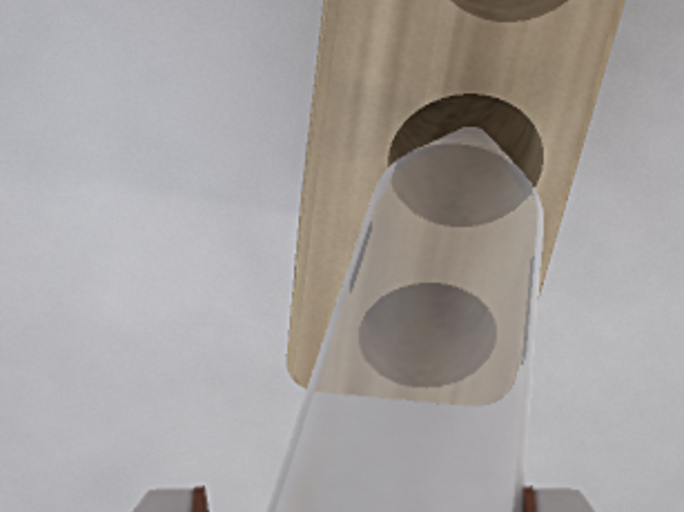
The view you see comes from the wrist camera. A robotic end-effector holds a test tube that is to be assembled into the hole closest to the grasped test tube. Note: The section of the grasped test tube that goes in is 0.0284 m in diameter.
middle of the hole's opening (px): (465, 163)
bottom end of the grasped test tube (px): (471, 143)
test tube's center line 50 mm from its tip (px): (436, 312)
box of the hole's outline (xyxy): [387, 93, 543, 227]
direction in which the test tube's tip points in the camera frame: [0.18, -0.55, 0.82]
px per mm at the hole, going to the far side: 4.6
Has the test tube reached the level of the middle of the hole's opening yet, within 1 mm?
yes
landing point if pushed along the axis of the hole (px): (470, 141)
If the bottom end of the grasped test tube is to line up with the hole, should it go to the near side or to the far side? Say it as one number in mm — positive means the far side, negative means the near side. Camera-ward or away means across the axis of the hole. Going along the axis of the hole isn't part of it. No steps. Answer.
4.5
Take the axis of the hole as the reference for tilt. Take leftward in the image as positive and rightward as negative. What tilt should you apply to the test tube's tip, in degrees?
10°
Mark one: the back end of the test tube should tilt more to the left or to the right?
right
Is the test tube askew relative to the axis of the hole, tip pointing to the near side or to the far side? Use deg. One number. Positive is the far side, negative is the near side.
3
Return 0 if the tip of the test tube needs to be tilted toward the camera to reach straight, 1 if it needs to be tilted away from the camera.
0
